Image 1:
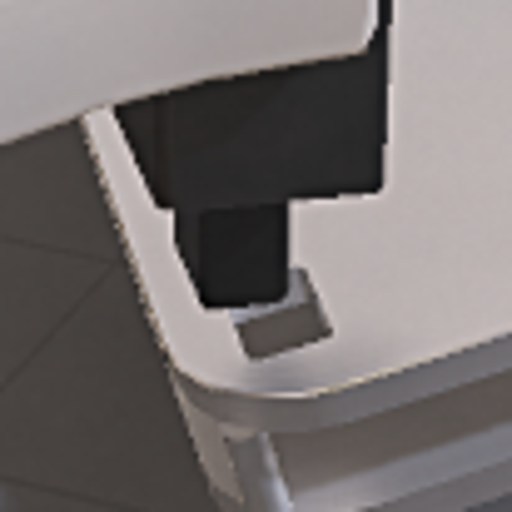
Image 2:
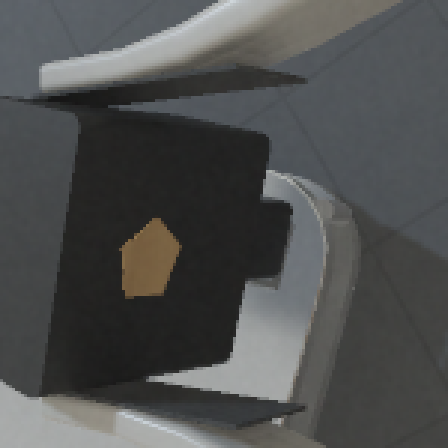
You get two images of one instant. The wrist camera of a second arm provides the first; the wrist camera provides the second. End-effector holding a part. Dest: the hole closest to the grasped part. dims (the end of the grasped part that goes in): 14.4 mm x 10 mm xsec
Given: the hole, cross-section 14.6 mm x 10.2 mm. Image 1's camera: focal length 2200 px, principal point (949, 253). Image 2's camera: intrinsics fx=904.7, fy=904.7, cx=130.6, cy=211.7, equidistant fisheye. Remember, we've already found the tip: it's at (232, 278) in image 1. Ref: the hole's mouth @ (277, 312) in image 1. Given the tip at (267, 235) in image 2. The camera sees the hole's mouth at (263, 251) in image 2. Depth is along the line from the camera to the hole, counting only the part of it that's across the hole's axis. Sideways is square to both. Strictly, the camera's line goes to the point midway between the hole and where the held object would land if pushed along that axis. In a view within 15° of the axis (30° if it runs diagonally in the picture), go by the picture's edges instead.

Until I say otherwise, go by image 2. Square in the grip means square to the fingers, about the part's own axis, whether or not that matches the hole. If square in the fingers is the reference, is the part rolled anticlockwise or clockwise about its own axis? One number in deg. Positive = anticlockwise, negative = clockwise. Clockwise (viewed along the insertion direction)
-13
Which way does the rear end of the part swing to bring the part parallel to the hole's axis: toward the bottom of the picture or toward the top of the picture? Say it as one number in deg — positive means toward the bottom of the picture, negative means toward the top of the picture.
-3
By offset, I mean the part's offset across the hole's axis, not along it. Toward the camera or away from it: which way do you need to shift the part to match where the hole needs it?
Away
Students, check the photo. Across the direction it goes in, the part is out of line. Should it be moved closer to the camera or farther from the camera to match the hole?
Farther
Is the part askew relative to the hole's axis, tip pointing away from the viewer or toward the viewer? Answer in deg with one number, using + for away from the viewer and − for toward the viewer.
-15
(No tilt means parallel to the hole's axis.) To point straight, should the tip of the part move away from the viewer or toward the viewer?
away
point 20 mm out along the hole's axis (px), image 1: (240, 181)
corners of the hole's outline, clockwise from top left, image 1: (219, 289), (303, 264), (335, 336), (249, 363)
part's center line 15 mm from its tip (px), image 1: (232, 161)
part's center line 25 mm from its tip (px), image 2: (177, 237)
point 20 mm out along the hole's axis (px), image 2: (221, 250)
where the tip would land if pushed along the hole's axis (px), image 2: (286, 236)
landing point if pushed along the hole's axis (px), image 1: (251, 344)
